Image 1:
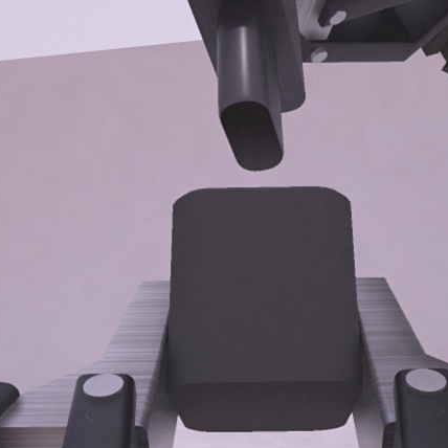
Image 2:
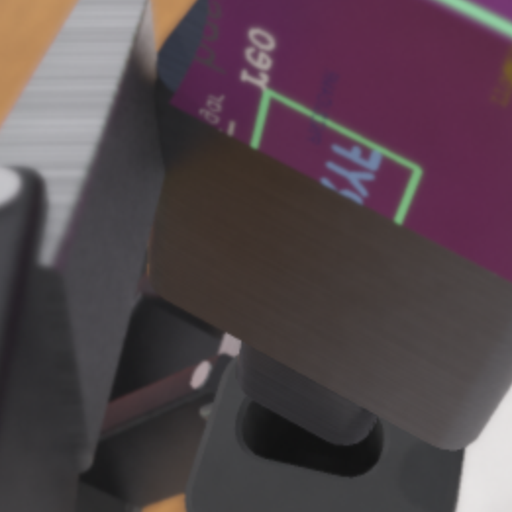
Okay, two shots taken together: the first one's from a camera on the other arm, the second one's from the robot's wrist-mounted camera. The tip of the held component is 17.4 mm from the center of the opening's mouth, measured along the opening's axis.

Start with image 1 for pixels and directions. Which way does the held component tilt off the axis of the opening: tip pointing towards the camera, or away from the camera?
Towards
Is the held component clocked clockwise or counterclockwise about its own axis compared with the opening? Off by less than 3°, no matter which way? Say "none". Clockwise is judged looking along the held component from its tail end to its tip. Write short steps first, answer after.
Across its tip, its midline runs from (229, 143) to (276, 133)
Matched to the opening, that would run from (228, 139) to (277, 137)
So it's rolled about 13° clockwise
=> Clockwise
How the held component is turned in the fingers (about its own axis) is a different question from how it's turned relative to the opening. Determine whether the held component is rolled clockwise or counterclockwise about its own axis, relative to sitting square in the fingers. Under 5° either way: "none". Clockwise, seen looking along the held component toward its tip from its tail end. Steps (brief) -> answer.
Across its tip, its midline runs from (229, 143) to (276, 133)
Square in the fingers, that would run from (228, 135) to (276, 141)
So it's rolled about 27° clockwise
=> Clockwise
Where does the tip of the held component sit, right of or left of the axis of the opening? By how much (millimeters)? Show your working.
Tip at (252, 138), opening at (244, 228)
Gap along the axis ≈ 17.4 mm
Pushed straight in, it lands at (253, 229)
Its miss has a component of 9.2 px right
Scale that way ≈ 6.18 px/mm
Offset = 9.2 / 6.18 = 1.5 mm
=> 1.5 mm right
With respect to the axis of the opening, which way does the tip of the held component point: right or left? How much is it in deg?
1° right
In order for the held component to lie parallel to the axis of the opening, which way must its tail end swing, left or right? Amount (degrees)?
1° right
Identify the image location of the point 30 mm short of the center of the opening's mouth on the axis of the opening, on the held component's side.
(243, 75)
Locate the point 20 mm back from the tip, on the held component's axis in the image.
(248, 56)
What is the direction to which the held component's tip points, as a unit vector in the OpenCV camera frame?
[0.04, 0.87, -0.49]
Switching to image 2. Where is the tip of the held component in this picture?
(307, 391)
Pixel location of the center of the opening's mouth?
(312, 430)
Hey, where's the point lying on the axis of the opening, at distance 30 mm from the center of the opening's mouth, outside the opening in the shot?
(300, 336)
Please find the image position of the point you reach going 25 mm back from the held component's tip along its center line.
(334, 305)
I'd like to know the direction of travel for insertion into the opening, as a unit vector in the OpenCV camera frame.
[-0.01, 0.59, 0.81]
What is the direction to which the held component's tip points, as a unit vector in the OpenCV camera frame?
[-0.17, 0.57, 0.80]
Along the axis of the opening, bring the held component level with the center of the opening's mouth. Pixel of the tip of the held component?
(313, 441)
